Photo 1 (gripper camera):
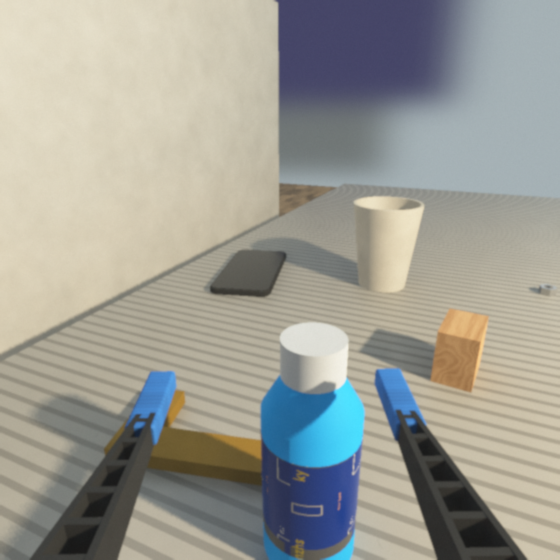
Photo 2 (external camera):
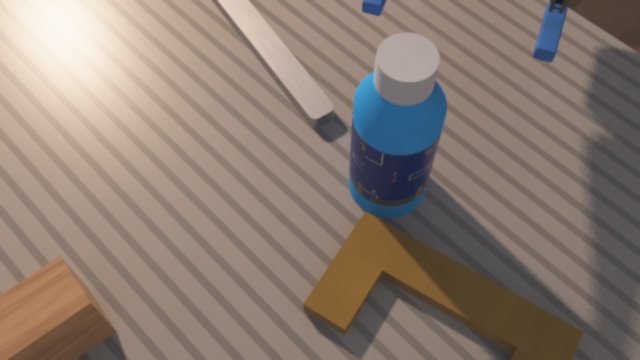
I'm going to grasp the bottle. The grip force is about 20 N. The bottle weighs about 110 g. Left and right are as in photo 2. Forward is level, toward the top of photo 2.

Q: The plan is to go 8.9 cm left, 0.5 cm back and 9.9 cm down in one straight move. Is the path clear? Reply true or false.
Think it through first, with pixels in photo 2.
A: Path of the gripper's tip: (455, 32) to (273, 155)
Height above the table: 11.2 cm to 1.3 cm
After 5.2 cm, a finger hits the bottle at (444, 103).
Answer: false
